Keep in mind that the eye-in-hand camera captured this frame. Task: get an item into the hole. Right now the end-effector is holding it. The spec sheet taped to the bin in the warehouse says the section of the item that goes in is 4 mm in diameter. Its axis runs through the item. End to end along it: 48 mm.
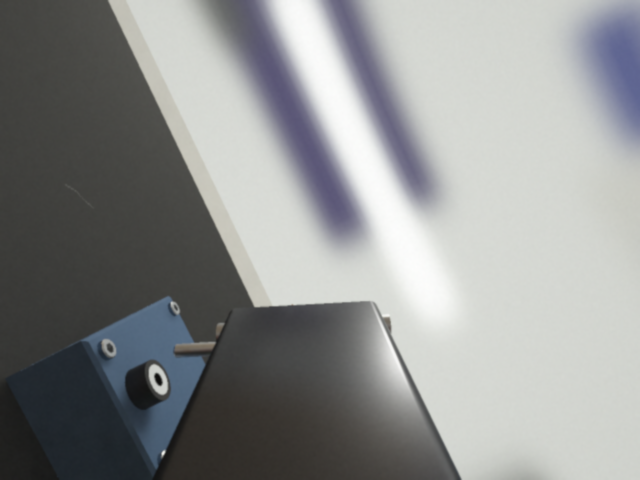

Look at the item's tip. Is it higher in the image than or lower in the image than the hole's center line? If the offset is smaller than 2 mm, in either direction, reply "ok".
higher

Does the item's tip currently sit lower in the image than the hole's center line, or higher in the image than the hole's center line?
higher

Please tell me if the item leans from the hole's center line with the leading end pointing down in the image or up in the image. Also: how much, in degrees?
up, 22.7 degrees

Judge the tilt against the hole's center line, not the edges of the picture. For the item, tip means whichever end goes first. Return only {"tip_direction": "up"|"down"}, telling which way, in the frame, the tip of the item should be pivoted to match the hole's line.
{"tip_direction": "down"}

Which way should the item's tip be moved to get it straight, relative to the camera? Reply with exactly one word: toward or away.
away

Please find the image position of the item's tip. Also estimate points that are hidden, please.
(174, 351)

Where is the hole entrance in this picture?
(158, 379)

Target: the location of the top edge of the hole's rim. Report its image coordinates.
(155, 372)

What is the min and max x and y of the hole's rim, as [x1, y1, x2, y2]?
[154, 372, 162, 386]

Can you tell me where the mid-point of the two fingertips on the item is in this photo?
(308, 338)

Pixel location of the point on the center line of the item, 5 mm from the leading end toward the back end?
(191, 350)

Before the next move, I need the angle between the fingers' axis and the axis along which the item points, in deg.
90.0 degrees

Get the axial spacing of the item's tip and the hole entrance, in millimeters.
8.1 mm

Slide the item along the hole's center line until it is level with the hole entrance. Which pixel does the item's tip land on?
(150, 362)

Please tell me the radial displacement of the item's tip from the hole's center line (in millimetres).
5.4 mm

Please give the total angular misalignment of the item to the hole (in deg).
23.7 degrees
